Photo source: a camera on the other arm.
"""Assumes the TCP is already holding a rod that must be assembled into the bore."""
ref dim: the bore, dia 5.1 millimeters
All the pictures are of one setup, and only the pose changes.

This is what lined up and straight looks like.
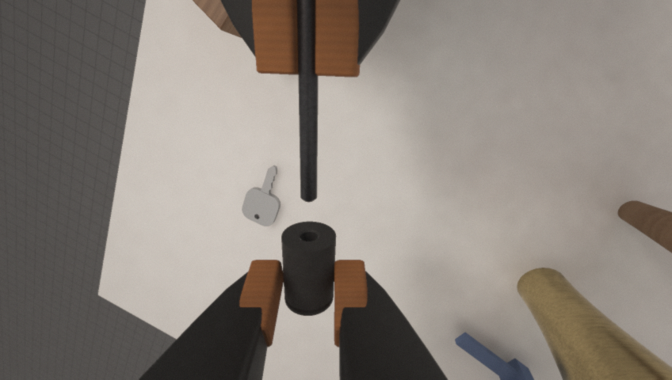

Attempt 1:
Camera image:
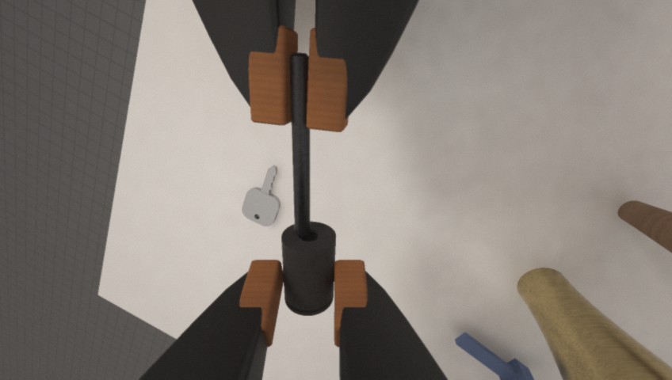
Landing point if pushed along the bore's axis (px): (302,234)
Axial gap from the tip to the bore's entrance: 0 mm

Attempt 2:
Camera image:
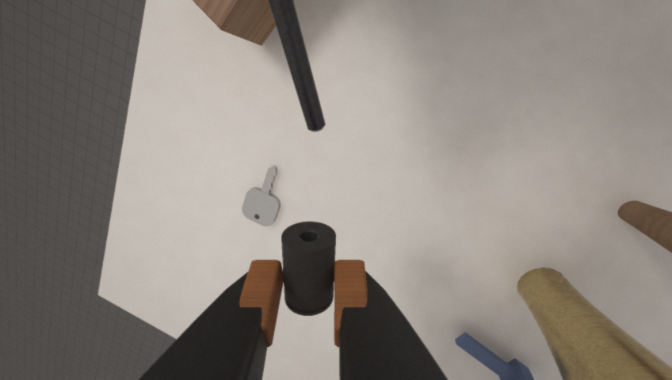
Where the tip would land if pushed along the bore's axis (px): (316,235)
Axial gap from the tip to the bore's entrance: 30 mm

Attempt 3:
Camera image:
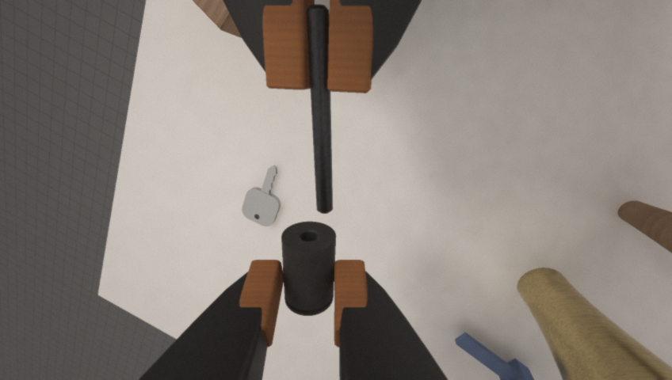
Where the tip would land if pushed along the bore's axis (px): (324,237)
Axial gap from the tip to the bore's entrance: 8 mm

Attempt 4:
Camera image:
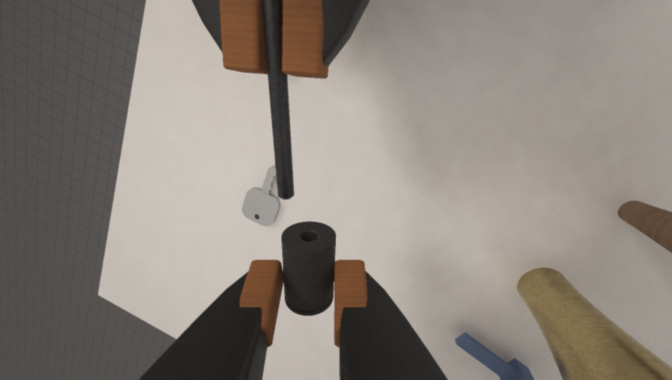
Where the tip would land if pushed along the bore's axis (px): (287,232)
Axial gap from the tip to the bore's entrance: 11 mm

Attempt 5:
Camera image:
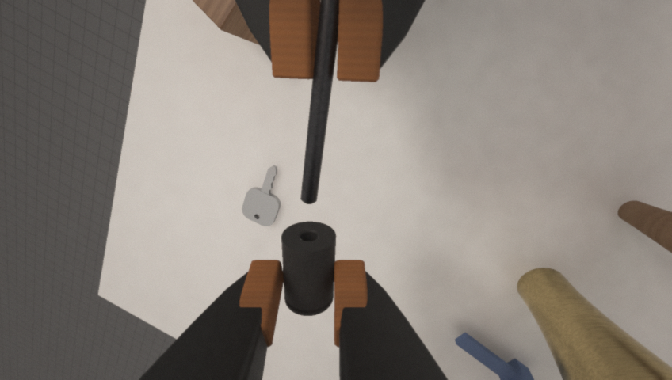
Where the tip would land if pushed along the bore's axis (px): (308,235)
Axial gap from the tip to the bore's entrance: 11 mm
